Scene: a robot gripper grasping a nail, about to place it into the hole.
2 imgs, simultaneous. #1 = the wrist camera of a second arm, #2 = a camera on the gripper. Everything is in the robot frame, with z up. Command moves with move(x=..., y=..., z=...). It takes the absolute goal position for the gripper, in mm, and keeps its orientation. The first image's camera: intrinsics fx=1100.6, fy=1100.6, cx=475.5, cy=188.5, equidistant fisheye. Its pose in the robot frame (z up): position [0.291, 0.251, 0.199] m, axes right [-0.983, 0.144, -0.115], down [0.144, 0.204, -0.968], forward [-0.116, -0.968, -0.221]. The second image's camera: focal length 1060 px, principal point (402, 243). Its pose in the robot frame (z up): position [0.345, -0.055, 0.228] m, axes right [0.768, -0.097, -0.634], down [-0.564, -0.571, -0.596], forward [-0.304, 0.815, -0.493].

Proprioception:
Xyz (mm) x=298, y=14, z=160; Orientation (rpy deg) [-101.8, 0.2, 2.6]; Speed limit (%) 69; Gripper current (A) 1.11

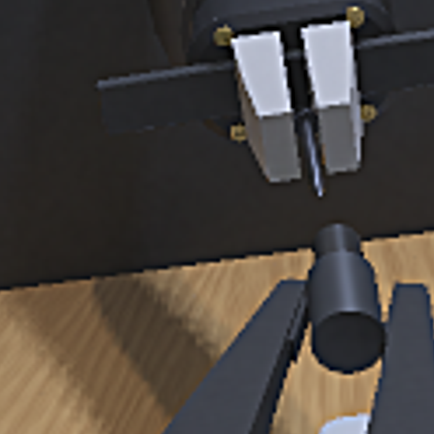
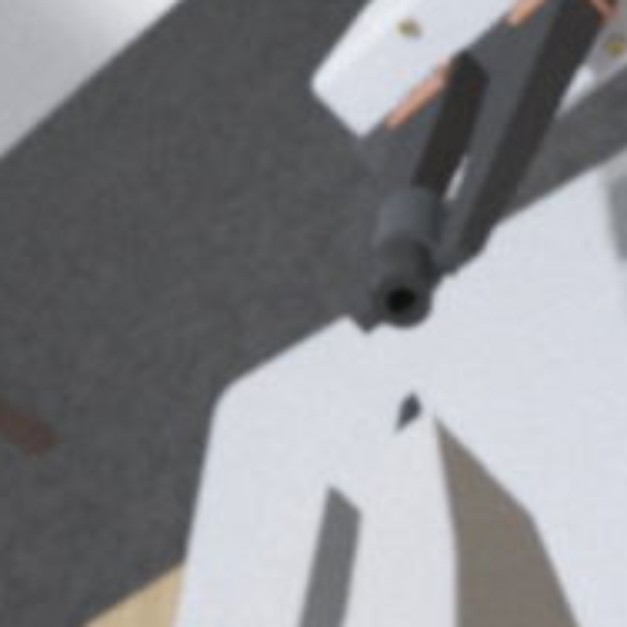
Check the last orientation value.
[-101.8, 0.2, 2.6]
